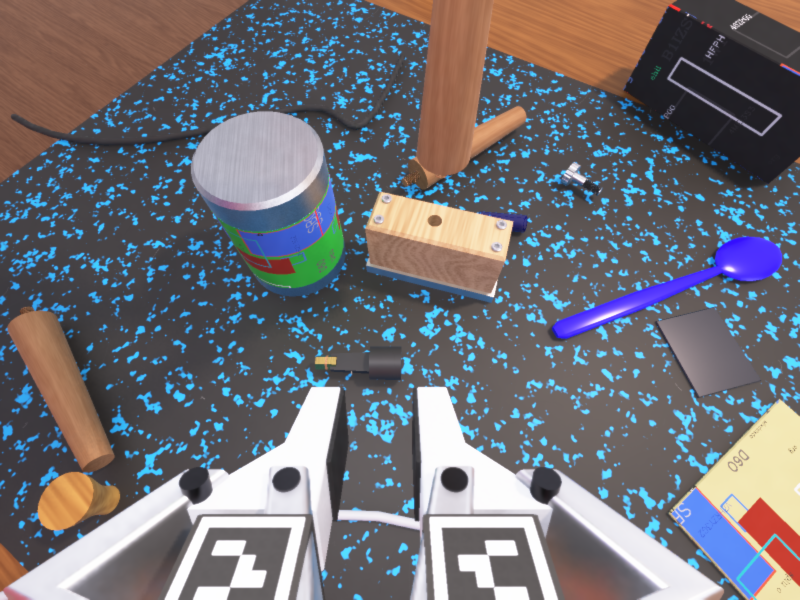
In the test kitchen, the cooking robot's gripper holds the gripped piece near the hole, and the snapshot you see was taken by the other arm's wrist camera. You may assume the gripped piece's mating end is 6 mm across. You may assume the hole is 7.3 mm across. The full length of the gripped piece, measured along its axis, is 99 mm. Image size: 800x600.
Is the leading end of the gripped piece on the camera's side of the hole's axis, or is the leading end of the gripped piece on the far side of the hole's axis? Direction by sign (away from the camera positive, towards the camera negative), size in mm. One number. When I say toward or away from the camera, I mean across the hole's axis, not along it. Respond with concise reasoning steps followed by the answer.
Tip at [441, 172], hole at [434, 220]
Gap along the axis ≈ 39.4 mm
Pushed straight in, it lands at [434, 230]
Its miss has a component of 9.5 px towards the camera
Scale that way ≈ 1.67 px/mm
Offset = 9.5 / 1.67 = 5.7 mm
Final answer: -5.7
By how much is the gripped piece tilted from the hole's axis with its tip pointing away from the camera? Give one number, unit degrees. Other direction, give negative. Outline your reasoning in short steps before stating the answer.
Tip at [441, 172]
50 mm back along its center line: [456, 56]
If it were straight, that would be at [455, 51]
The difference has a component of 5.0 px towards the camera
At about 2.19 px/mm, that's 5.0 / 2.19 = 2.3 mm
Its rear end leans asin(2.3 / 50) = 3° that way, so its tip points away from the camera
Final answer: +3
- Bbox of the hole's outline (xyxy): [427, 214, 442, 226]
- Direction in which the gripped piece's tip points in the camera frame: [0.00, 0.39, 0.92]
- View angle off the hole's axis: 37°
